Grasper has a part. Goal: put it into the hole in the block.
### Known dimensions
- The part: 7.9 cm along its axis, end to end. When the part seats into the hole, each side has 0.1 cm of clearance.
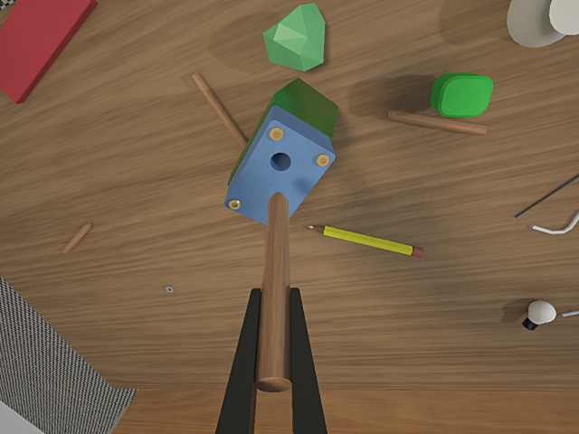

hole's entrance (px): (280, 162)
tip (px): (278, 196)
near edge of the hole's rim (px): (280, 152)
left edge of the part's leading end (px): (273, 196)
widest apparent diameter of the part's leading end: 10 px
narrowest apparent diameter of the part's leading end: 9 px
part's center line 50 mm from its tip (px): (276, 286)
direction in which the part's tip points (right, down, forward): [-0.01, -0.63, 0.78]
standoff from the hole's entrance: 31.4 mm
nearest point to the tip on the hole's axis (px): (280, 195)
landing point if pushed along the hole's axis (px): (279, 163)
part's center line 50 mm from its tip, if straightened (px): (276, 285)
